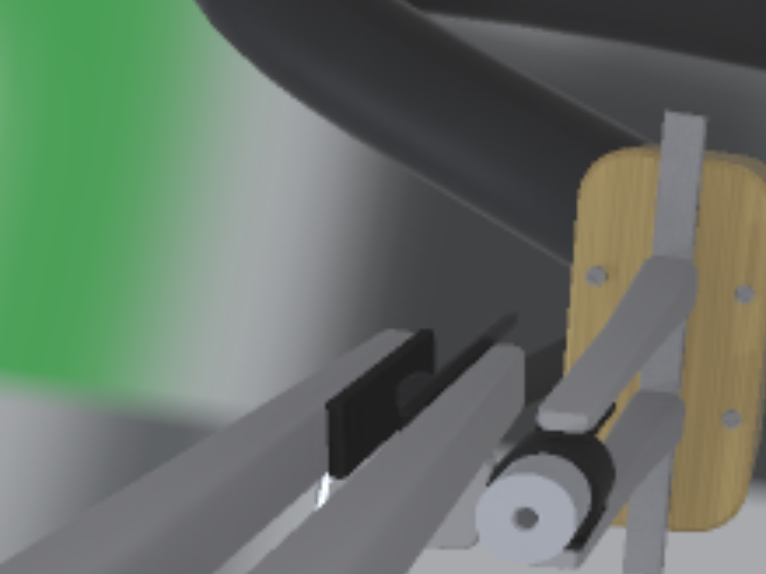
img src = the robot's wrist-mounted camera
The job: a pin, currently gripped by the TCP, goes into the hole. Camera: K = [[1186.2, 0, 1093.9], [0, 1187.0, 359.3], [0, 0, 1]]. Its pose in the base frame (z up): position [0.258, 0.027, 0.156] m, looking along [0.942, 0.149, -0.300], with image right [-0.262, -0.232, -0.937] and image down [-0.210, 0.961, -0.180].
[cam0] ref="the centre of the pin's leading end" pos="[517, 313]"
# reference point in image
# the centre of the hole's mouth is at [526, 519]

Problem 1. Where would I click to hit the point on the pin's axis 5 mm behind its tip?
[503, 326]
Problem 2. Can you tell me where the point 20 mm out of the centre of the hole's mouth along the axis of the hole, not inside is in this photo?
[488, 567]
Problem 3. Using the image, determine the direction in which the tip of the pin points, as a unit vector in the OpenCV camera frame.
[-0.08, -0.36, 0.93]
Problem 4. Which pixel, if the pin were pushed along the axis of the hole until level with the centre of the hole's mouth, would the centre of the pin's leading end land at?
[544, 297]
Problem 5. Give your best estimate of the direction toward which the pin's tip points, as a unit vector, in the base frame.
[0.97, -0.19, -0.13]
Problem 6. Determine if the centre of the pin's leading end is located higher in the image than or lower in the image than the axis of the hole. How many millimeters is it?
higher, 33.7 mm
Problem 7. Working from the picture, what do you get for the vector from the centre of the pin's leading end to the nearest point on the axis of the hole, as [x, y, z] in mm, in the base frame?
[-0.2, 34.1, -2.6]
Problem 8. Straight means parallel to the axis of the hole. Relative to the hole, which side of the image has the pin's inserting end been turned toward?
Right
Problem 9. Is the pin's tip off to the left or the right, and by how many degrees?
The right, 7°
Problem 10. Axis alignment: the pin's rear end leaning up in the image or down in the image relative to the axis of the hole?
down
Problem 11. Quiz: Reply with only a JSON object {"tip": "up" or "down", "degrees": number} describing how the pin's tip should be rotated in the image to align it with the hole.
{"tip": "down", "degrees": 10}
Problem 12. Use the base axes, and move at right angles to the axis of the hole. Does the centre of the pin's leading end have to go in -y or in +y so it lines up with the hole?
+y
